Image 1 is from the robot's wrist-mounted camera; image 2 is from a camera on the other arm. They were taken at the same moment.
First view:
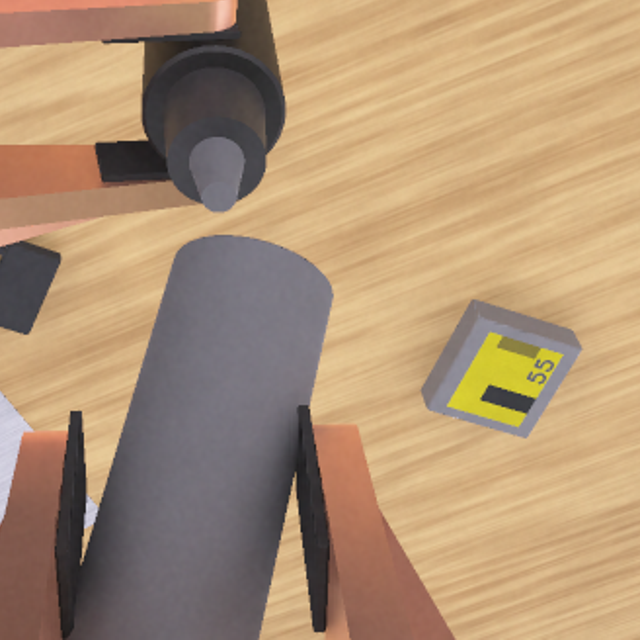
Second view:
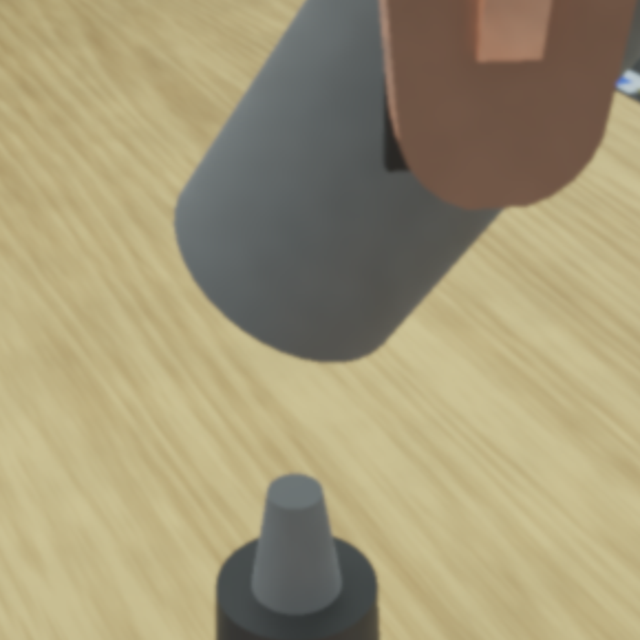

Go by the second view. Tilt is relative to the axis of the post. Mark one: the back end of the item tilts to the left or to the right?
right
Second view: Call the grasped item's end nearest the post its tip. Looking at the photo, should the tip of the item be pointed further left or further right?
It should be pointed further right.
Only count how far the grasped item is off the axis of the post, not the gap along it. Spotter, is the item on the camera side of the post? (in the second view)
No
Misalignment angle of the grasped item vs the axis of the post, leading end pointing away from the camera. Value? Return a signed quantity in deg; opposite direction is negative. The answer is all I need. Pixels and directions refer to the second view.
17
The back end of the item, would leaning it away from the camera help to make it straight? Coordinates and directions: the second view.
Yes
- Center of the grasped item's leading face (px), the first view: (253, 277)
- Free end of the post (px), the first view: (219, 197)
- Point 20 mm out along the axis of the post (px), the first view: (225, 290)
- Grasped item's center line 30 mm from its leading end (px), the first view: (181, 553)
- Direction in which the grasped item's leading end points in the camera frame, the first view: [0.24, -0.80, 0.55]
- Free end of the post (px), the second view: (294, 491)
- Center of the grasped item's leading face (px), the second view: (287, 261)
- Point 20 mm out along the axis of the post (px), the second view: (290, 254)
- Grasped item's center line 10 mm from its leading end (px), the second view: (360, 166)
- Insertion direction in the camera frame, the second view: [0.00, 0.83, 0.56]
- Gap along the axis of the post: 17.7 mm
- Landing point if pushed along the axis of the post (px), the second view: (291, 465)
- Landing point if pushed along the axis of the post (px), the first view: (245, 196)
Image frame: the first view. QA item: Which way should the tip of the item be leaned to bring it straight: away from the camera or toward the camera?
The tip should be leaned 28° away from the camera.
